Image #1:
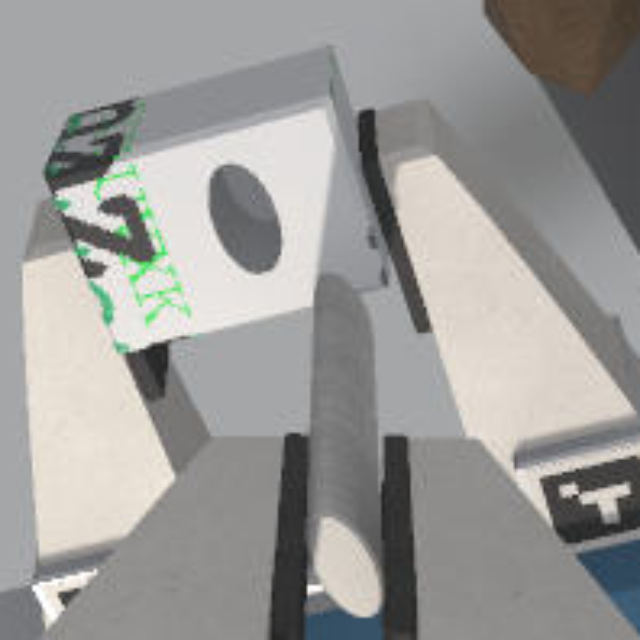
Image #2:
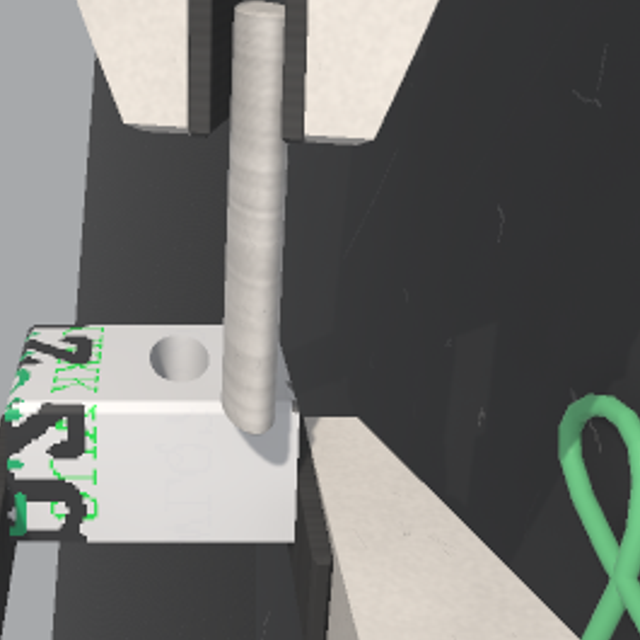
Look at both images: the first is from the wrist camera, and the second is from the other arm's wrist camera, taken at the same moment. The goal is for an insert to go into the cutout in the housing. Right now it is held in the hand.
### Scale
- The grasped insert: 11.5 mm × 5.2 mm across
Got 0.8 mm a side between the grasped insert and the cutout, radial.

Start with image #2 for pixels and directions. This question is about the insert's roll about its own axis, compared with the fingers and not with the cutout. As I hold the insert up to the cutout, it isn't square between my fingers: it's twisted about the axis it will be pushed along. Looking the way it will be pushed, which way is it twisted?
Counterclockwise
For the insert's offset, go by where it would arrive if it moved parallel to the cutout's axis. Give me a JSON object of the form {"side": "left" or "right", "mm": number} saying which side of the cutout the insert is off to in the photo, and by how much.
{"side": "right", "mm": 7.5}
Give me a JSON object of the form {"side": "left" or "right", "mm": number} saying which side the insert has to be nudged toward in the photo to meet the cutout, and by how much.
{"side": "left", "mm": 7.5}
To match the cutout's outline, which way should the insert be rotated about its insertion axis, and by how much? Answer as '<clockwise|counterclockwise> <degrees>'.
clockwise 5
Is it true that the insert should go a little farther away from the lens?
Yes
